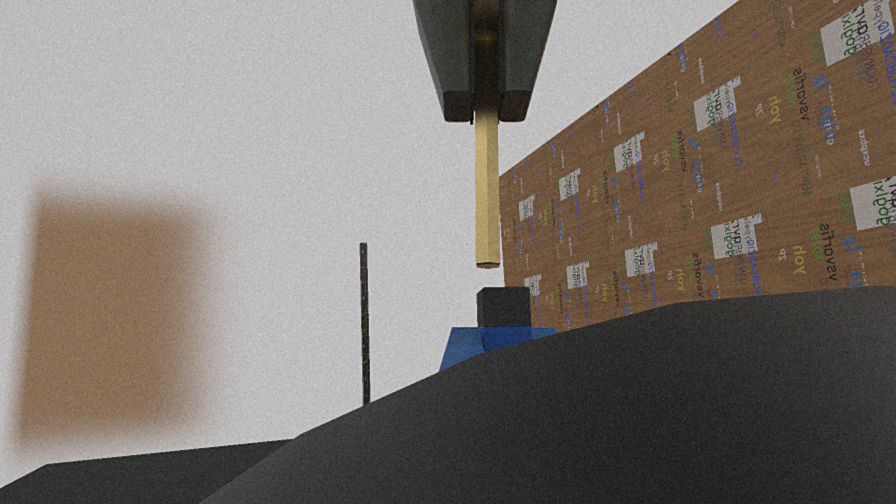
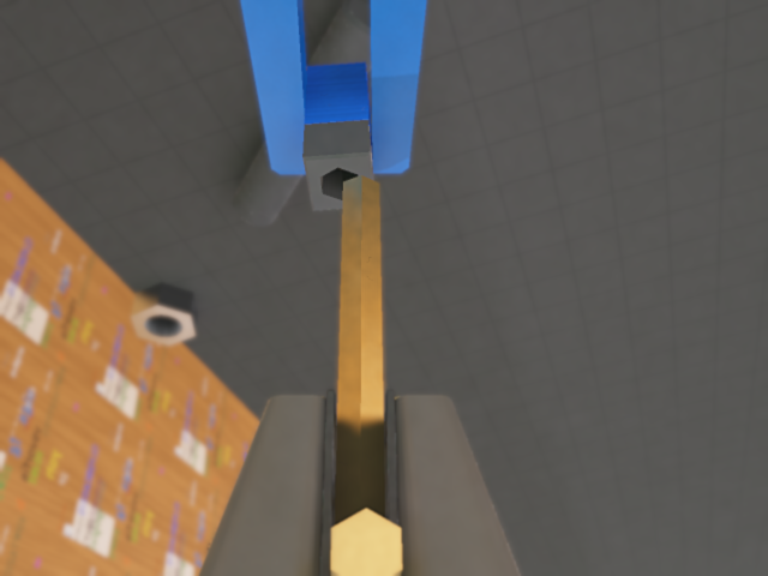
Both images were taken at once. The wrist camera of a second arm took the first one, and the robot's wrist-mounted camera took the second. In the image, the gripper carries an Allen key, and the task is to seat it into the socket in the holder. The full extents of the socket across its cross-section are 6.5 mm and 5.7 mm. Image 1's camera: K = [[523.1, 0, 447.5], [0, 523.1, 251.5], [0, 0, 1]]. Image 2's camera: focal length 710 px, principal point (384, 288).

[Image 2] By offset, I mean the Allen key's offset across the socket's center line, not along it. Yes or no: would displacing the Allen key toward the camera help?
No

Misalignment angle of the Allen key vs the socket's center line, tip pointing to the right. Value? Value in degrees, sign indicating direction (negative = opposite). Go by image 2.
1
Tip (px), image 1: (487, 266)
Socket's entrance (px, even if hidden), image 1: (501, 289)
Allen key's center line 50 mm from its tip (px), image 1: (485, 58)
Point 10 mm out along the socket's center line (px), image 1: (500, 243)
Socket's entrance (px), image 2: (340, 184)
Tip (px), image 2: (361, 188)
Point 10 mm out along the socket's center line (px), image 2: (340, 231)
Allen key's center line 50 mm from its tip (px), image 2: (359, 549)
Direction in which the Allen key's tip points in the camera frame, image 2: [-0.02, -0.81, 0.59]
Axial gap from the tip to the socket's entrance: 4.5 mm
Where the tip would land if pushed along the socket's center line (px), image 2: (360, 167)
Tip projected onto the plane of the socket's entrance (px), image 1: (488, 287)
